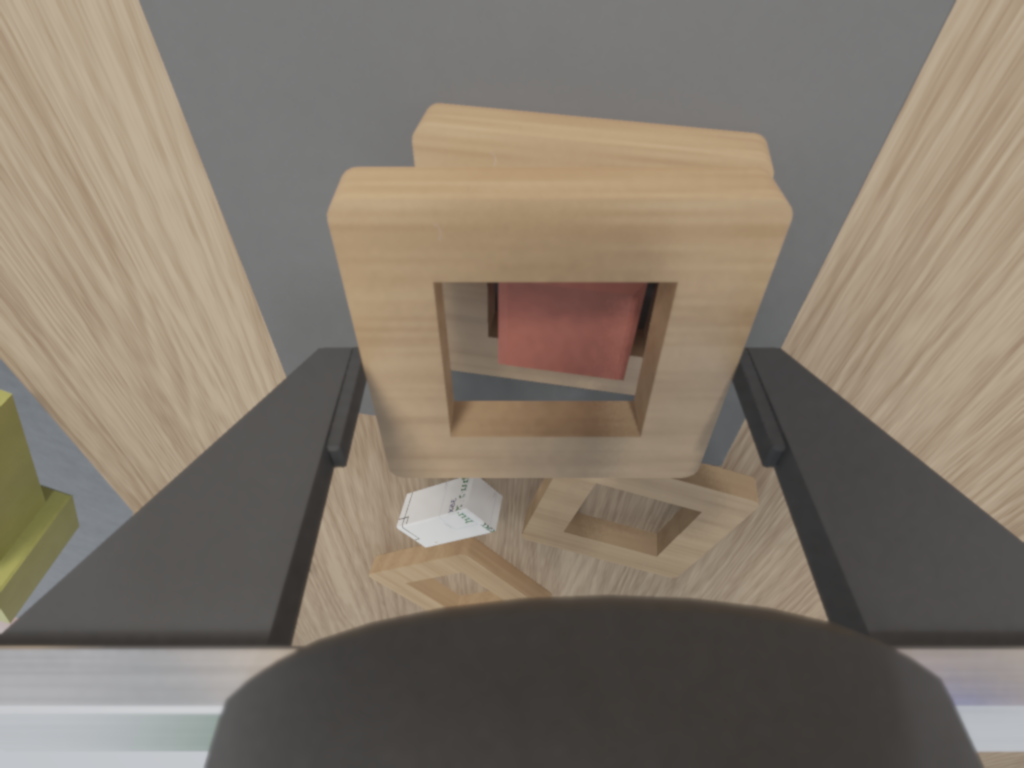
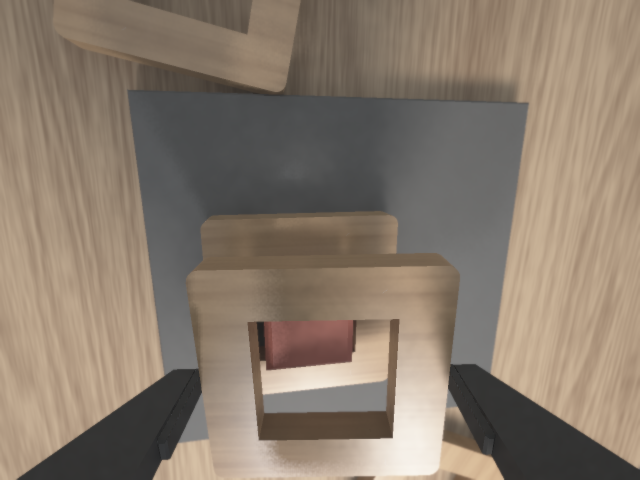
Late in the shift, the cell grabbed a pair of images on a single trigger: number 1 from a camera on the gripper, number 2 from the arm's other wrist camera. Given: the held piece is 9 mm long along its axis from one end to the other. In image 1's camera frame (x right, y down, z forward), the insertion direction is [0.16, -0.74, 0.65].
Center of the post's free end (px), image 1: (564, 332)
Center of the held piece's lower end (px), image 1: (547, 332)
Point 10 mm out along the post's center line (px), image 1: (558, 373)
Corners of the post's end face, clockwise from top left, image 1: (508, 279), (633, 295), (614, 379), (506, 365)
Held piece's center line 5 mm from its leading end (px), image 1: (549, 353)
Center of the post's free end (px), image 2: (310, 330)
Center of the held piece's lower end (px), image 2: (324, 360)
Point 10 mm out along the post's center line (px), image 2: (316, 351)
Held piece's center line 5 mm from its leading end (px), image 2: (324, 373)
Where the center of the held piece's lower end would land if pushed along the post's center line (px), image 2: (320, 347)
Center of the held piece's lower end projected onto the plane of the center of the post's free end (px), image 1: (552, 308)

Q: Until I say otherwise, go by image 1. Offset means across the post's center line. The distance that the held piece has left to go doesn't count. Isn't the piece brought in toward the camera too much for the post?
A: Yes

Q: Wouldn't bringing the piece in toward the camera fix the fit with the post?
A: No

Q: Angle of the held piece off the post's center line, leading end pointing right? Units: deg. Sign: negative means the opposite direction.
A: -9

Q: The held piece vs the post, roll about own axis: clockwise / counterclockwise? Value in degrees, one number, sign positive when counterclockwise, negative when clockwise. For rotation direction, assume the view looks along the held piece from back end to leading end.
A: 1

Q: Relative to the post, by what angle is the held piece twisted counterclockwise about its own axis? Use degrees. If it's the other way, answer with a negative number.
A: 1

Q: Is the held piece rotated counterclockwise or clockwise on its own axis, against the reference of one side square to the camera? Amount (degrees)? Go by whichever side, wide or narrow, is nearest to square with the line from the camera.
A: Clockwise, 5°

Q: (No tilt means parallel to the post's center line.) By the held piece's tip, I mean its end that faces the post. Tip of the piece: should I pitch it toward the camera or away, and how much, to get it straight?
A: Toward, 3°

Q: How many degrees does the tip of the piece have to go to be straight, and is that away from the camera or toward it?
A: 3°, toward the camera
